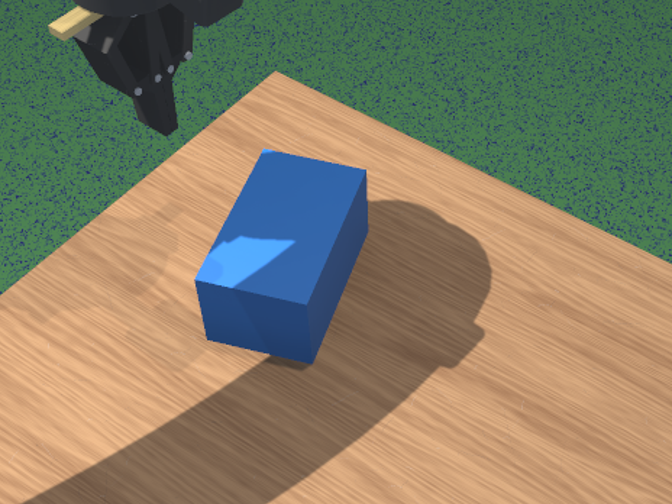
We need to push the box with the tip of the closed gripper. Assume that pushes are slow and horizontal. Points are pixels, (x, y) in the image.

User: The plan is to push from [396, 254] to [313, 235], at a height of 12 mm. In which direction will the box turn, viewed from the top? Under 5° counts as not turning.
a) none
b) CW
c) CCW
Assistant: c
